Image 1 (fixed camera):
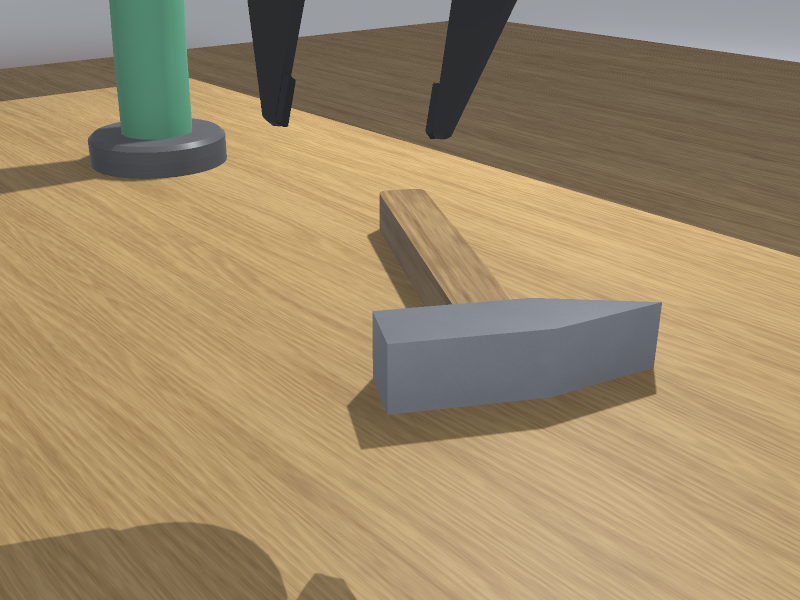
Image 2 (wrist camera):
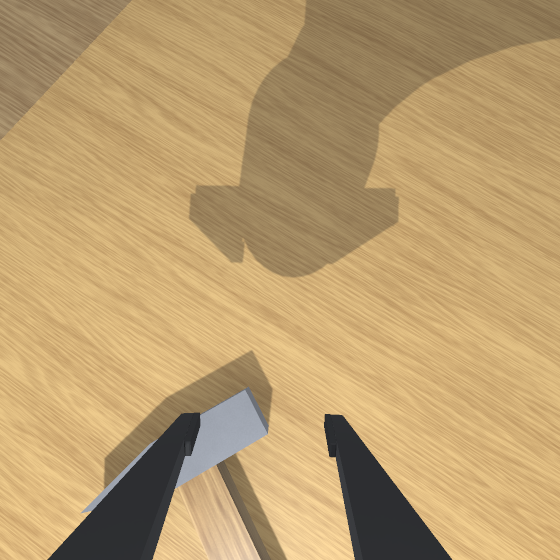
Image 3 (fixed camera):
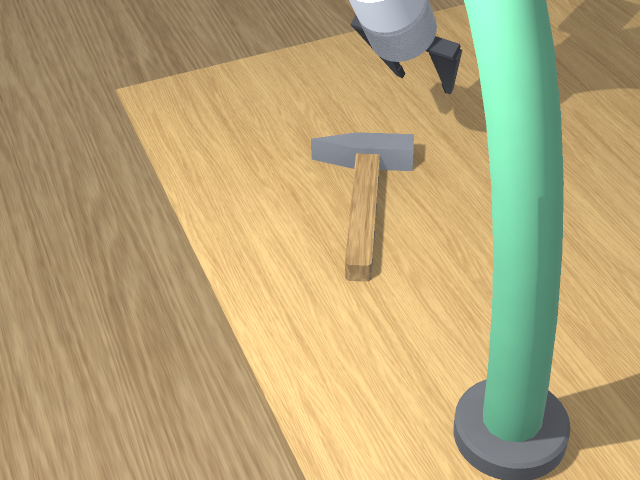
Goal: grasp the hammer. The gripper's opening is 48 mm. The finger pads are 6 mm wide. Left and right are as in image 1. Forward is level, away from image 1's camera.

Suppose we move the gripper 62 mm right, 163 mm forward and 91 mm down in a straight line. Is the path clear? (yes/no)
no
